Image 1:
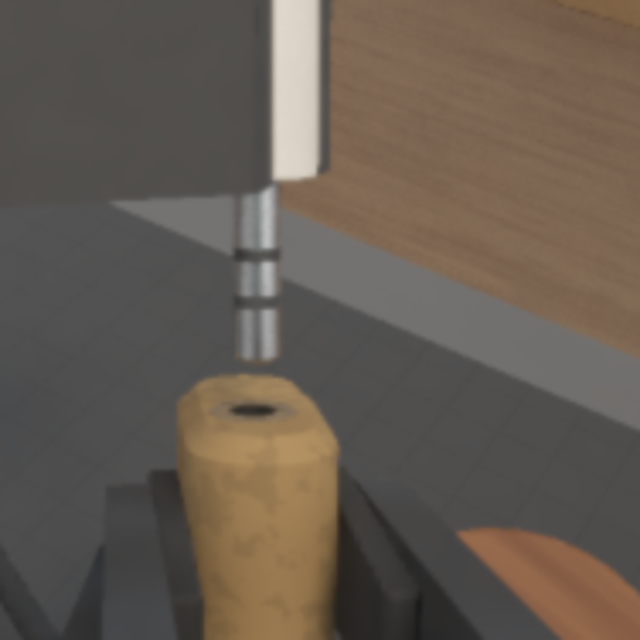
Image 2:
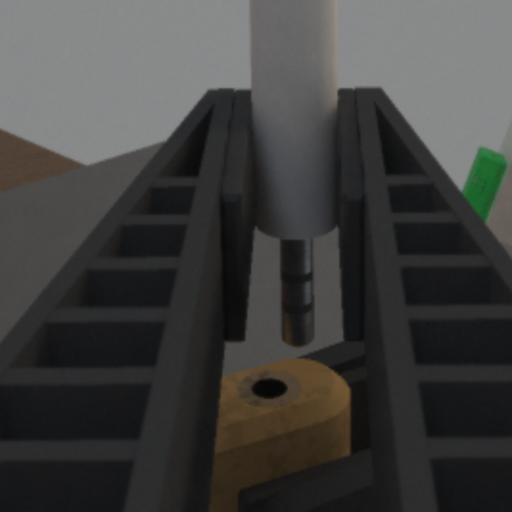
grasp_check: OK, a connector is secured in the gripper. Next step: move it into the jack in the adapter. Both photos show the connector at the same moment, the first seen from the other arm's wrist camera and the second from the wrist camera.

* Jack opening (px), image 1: (253, 411)
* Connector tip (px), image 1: (256, 360)
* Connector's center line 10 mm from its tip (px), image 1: (256, 228)
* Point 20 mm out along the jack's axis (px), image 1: (253, 153)
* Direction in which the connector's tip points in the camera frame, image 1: [0.02, 0.98, 0.19]
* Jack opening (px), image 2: (269, 388)
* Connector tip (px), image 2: (297, 341)
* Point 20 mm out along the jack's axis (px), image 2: (266, 215)
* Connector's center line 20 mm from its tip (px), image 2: (295, 166)
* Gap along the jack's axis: 5 mm
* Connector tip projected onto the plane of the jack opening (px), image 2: (298, 381)
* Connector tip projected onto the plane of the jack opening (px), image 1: (256, 422)
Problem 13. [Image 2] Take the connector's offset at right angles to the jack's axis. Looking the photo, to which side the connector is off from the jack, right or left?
Right
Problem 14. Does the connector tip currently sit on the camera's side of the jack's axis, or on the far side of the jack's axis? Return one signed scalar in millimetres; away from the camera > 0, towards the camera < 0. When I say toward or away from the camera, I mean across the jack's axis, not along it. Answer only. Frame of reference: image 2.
1
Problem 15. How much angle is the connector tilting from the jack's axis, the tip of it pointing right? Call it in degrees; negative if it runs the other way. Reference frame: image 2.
0
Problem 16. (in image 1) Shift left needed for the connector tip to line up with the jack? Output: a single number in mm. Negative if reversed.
0
